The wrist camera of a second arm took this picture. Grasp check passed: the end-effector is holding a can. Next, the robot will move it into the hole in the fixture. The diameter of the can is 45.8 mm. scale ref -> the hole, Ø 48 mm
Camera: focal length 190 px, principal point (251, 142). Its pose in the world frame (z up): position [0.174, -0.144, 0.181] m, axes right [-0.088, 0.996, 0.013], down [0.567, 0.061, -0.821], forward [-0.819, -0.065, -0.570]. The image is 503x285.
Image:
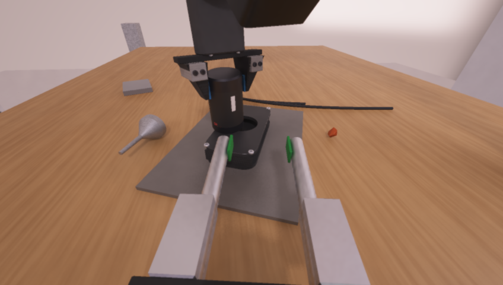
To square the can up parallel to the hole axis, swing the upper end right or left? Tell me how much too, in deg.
Right, 1°

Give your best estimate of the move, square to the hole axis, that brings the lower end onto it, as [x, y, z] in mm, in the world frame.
[-12.7, 18.9, 0.0]

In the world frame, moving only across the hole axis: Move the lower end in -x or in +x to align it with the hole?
-x

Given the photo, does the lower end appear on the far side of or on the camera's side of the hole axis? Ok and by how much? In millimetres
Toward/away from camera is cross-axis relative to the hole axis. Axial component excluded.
Hard to tell from this view: probably between 13.0 mm to the camera's side and 1.0 mm to the far side. A closer look or another angle would help.

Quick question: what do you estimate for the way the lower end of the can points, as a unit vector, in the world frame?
[-0.09, 0.01, -1.00]

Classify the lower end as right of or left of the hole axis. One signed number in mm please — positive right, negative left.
-20.8

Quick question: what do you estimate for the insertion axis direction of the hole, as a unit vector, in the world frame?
[0.00, 0.00, -1.00]

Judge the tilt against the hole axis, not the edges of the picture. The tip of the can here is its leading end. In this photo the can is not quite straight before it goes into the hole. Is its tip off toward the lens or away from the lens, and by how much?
Away from the lens, 5°

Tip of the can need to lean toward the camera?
Yes
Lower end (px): (228, 125)
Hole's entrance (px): (242, 122)
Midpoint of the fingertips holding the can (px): (225, 93)
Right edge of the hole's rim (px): (257, 122)
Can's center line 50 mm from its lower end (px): (225, 93)
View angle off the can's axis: 56°
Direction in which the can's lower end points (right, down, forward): [0.00, 0.77, 0.64]
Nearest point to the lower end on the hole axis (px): (242, 121)
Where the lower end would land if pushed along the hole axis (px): (228, 126)
